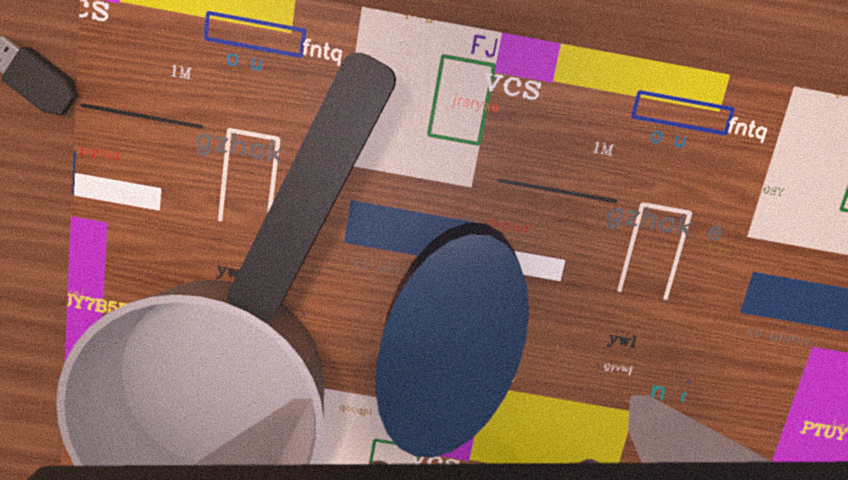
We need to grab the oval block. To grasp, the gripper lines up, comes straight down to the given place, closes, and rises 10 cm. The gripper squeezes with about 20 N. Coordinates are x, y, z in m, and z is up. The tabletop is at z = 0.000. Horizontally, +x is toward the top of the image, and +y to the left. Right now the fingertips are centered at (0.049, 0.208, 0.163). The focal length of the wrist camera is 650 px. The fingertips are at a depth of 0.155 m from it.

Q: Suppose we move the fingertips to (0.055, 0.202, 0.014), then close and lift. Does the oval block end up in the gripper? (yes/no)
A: no

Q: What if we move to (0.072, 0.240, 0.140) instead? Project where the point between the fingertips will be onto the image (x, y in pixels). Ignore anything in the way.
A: (344, 287)

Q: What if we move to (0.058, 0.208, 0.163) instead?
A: (470, 378)

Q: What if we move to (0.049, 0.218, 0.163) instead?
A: (427, 413)

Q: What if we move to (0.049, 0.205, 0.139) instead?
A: (476, 369)

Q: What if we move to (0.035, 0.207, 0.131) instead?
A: (468, 399)

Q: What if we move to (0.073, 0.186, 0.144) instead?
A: (552, 290)

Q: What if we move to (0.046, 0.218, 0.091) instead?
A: (429, 314)
